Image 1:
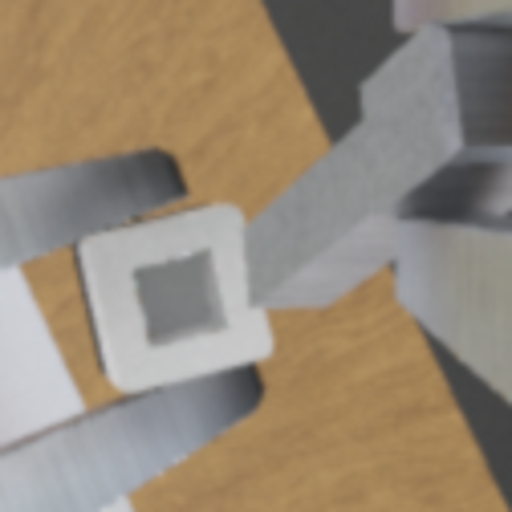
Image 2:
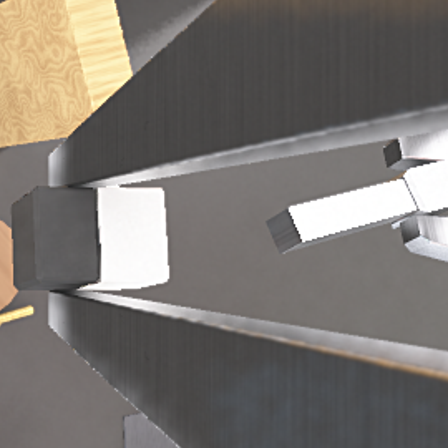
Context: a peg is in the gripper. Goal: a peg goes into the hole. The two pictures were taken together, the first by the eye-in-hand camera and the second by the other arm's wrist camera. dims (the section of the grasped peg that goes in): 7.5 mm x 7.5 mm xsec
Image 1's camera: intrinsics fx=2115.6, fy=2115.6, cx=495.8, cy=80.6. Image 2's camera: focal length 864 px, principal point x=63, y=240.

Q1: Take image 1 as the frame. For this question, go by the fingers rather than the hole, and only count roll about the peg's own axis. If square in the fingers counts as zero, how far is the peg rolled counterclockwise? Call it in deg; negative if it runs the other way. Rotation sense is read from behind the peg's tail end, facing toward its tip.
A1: -1.0
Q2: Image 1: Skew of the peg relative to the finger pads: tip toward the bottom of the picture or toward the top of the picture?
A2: down
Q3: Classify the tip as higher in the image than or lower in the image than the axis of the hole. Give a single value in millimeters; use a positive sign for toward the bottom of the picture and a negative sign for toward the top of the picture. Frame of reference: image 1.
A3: -4.2
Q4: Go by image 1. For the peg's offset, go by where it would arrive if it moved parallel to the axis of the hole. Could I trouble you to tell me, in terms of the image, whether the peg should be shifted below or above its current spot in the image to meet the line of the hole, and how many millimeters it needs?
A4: Below, 4.2 mm
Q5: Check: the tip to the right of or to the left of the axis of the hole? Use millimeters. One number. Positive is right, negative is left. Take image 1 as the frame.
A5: 5.2
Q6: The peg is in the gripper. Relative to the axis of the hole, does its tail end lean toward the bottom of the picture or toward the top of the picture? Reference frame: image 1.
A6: up
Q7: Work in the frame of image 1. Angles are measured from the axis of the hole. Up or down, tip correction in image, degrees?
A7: Up 15.5°
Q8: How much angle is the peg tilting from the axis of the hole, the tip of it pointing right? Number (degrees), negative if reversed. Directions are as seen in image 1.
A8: -7.8
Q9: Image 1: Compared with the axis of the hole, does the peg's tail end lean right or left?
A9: right
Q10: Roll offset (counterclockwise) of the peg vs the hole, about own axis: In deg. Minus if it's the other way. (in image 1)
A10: -11.8
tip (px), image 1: x=284, y=268
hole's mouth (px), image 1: x=181, y=298
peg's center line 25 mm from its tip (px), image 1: x=377, y=194
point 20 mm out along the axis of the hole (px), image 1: x=207, y=307
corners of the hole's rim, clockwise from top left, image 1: x=132, y=269, x=211, y=250, x=229, y=327, x=151, y=347
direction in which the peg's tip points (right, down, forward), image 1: [-0.39, 0.32, 0.86]
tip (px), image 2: x=283, y=231
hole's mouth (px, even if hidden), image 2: x=147, y=240
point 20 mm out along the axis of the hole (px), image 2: x=243, y=240
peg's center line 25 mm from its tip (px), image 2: x=364, y=209
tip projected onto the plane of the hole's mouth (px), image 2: x=134, y=230
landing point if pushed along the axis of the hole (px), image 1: x=230, y=258
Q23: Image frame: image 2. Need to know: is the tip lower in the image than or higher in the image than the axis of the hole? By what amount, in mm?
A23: higher, 1.9 mm
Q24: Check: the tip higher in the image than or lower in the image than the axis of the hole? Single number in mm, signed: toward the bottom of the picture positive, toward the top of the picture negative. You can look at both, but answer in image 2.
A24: -1.9
